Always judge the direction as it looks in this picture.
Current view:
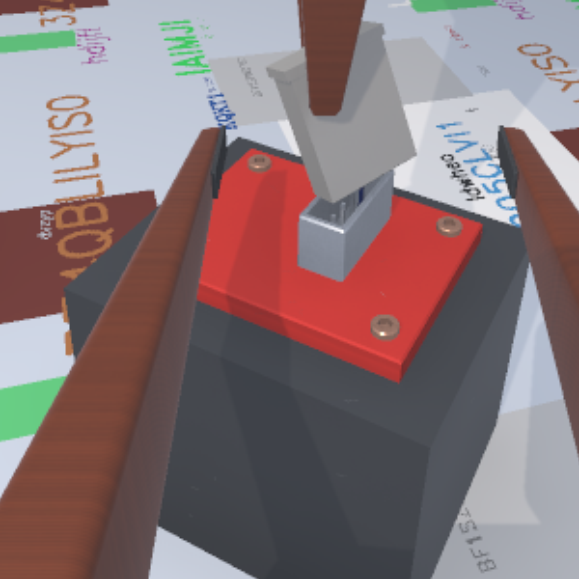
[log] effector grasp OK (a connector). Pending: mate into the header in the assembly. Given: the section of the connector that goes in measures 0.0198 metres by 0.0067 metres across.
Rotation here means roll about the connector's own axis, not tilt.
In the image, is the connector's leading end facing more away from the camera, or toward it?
Away

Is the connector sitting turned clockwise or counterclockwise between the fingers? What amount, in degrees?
Counterclockwise, 29°
